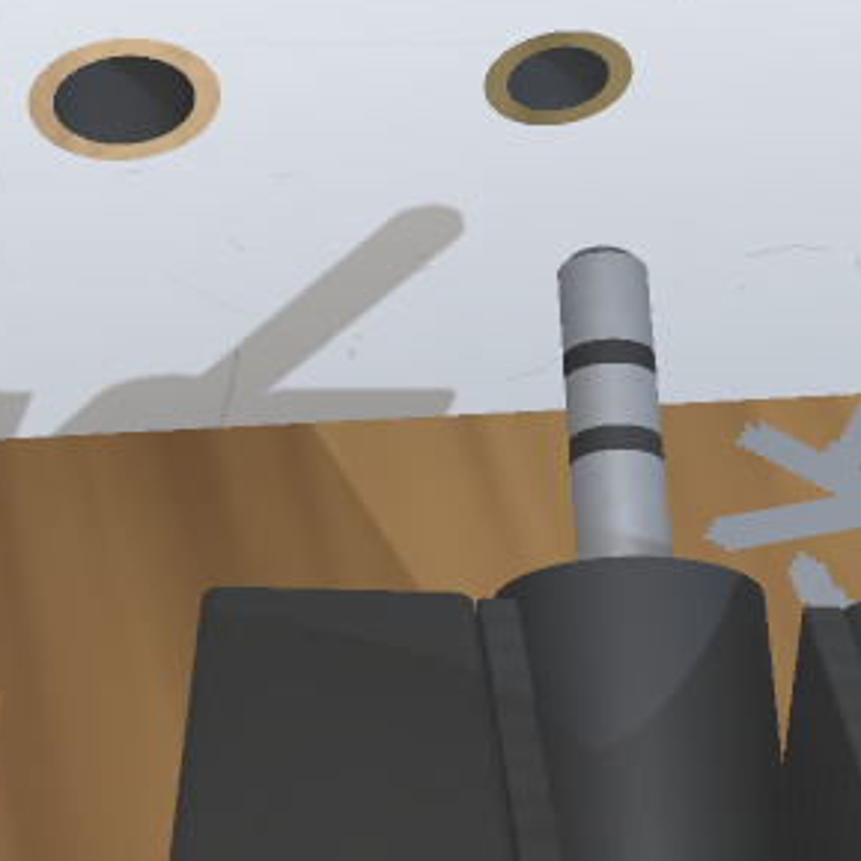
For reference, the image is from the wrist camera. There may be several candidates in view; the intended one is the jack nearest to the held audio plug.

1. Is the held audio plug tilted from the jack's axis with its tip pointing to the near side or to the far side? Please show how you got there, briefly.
If it were straight, the held audio plug would be seen about 56° from end-on
It's seen about 64° from end-on
Its back end leans 64 - 56 = 8° to the far side, so its tip points to the near side
Answer: Near side
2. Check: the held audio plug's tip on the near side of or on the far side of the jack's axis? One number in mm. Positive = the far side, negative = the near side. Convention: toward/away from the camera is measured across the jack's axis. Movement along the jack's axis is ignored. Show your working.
Tip at (601, 259), jack at (558, 78)
Gap along the axis ≈ 7.4 mm
Pushed straight in, it lands at (570, 114)
Its miss has a component of 37.9 px to the far side
Scale that way ≈ 14.87 px/mm
Offset = 37.9 / 14.87 = 2.5 mm
Answer: 2.5
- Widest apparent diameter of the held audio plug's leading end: 62 px
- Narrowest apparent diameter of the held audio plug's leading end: 27 px
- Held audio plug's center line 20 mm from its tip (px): (639, 764)
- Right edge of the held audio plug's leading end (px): (632, 257)
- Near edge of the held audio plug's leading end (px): (597, 246)
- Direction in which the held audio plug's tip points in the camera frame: [0.03, -0.85, 0.52]
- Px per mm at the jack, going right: 24.8
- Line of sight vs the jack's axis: 52 deg
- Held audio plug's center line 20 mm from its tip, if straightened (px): (702, 728)
